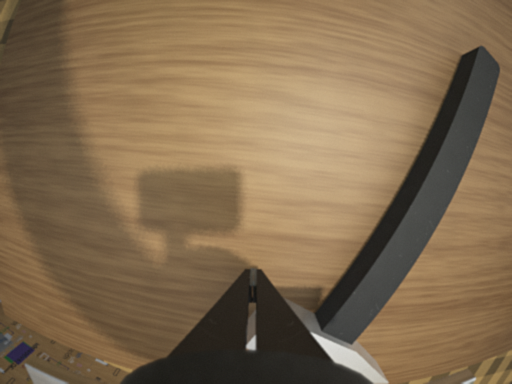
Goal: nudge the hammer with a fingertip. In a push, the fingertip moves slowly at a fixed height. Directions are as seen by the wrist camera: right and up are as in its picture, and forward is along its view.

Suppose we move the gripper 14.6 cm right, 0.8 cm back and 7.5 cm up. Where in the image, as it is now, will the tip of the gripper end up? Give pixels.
(462, 157)

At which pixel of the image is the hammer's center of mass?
(331, 328)

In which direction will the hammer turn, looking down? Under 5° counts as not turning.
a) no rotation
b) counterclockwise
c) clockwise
c
